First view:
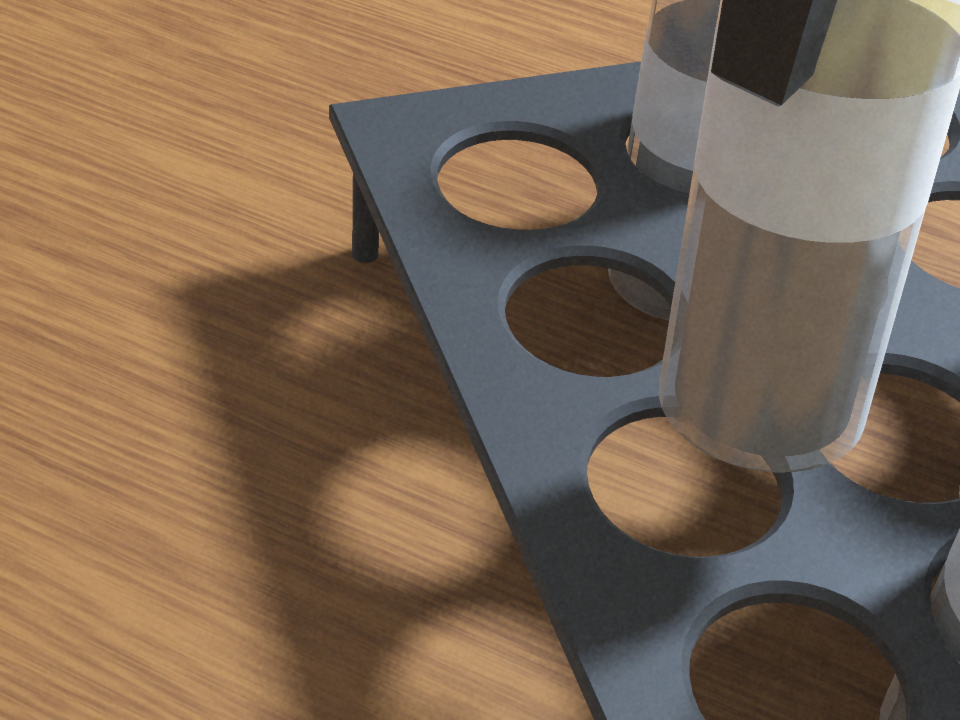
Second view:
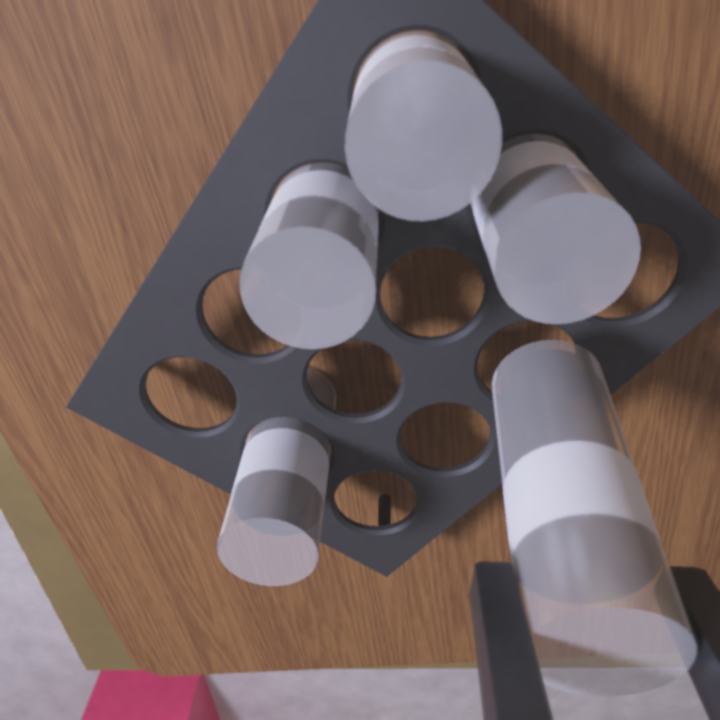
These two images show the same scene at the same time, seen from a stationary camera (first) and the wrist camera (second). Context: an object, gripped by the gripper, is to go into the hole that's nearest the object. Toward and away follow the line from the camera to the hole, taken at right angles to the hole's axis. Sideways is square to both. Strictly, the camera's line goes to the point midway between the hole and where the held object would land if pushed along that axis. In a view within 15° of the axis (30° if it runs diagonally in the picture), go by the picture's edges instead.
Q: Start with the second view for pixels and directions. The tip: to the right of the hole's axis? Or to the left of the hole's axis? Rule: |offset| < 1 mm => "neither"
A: Right

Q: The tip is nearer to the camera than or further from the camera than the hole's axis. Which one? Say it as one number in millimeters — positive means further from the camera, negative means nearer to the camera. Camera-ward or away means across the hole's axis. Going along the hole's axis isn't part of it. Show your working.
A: The second view: tip at x=545, y=381, hole at x=527, y=366
The first view: tip at x=760, y=406, hole at x=686, y=472
Let g be the gap along the axis, d the offset away from the second view's camera, and s the offset to the right in the second view
s ≈ 3.1 mm
In the second view it looks 4.9 mm out along the axis: 0.58 g + 0.81 d - 0.01 s = 4.9
In the first view it looks 10.5 mm out along the axis: 0.68 g - 0.06 d - 0.73 s = 10.5
Solving: g = 18.2 mm, d = -6.9 mm
So: -6.9

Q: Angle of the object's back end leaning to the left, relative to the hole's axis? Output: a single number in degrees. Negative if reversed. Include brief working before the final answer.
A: Tip at x=545, y=381
50 mm back along its center line: x=583, y=550
If it were straight, that would be at x=604, y=539
The difference has a component of 23.0 px to the left
At about 5.68 px/mm, that's 23.0 / 5.68 = 4.0 mm
Its back end leans asin(4.0 / 50) = 5° that way, so its tip points to the right
So: 5

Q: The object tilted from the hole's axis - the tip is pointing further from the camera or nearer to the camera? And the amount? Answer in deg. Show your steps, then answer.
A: Tip at x=545, y=381
50 mm back along its center line: x=583, y=550
If it were straight, that would be at x=604, y=539
The difference has a component of 6.1 px further from the camera
At about 3.69 px/mm, that's 6.1 / 3.69 = 1.7 mm
Its back end leans asin(1.7 / 50) = 2° that way, so its tip points nearer to the camera
So: 2 degrees nearer

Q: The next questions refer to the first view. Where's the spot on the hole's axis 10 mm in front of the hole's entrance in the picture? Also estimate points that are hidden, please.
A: x=698, y=423

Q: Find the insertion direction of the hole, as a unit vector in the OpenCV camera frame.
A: [-0.06, 0.72, 0.70]

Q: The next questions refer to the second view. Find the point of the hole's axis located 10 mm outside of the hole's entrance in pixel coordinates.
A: x=534, y=387

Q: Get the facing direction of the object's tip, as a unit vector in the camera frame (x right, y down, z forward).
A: [0.10, -0.59, 0.80]

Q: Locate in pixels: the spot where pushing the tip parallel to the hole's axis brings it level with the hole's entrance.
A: x=531, y=343

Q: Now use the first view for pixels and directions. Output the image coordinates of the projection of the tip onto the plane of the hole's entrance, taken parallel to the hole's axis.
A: x=734, y=498
